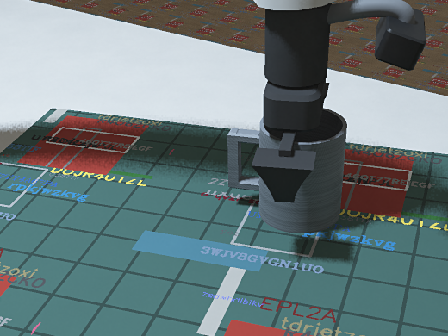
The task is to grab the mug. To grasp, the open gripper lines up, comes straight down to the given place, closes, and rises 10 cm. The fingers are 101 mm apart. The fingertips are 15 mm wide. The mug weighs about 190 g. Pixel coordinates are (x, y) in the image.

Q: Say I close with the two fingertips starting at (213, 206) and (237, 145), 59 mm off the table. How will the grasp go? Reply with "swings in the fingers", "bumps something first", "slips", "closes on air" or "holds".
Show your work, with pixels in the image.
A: Way in: a finger hits the mug at (239, 130).
Answer: bumps something first
